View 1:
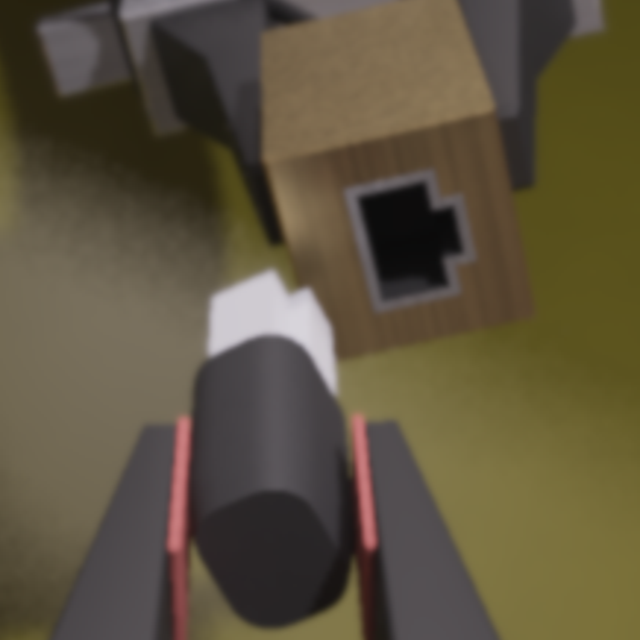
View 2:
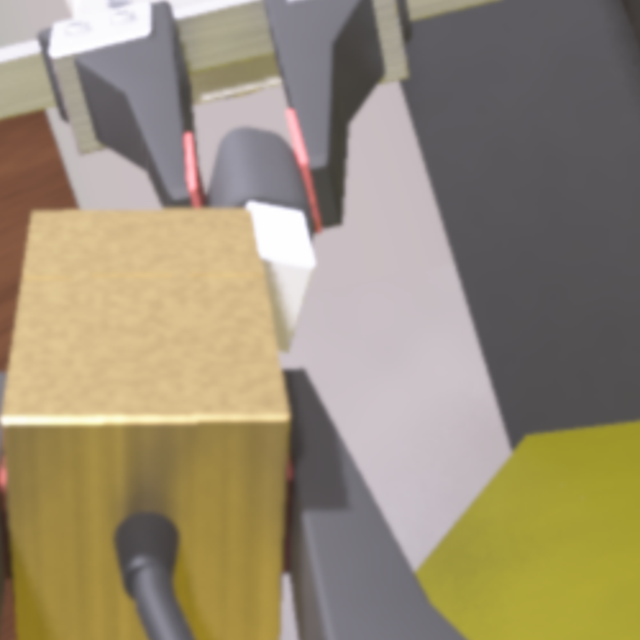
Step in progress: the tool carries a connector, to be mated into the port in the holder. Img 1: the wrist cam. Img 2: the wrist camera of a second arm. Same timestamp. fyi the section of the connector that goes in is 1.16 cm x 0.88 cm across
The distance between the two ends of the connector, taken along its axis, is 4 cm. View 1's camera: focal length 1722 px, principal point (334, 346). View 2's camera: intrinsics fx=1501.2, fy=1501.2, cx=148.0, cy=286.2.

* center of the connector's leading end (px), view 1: (269, 330)
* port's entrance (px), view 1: (403, 242)
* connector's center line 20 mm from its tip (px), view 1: (270, 431)
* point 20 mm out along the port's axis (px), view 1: (420, 332)
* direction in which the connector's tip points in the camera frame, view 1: [-0.04, -0.46, 0.89]
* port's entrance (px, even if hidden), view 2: (143, 308)
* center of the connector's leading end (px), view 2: (273, 305)
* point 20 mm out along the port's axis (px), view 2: (142, 231)
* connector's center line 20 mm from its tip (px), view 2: (260, 232)
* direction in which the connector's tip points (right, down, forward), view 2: [0.01, 0.45, -0.89]
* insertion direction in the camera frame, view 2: [0.01, 0.45, -0.89]
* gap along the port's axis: 6.3 mm
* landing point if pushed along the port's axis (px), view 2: (278, 332)
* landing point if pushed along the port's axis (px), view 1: (269, 302)

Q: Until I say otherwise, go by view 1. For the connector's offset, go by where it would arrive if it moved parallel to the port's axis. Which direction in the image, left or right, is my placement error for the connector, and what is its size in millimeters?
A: Left, 14.2 mm

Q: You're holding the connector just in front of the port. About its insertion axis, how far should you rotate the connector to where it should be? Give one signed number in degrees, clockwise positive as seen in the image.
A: +12.7°

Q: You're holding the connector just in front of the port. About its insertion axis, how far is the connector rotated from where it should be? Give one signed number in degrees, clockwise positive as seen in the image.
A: -12.7°

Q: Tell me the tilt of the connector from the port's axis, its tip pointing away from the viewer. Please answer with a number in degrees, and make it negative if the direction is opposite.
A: 0.0

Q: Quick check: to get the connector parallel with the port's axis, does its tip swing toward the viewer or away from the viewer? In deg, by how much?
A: 0.0 degrees

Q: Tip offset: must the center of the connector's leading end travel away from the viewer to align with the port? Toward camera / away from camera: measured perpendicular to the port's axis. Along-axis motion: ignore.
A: no

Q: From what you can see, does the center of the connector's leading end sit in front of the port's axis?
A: no
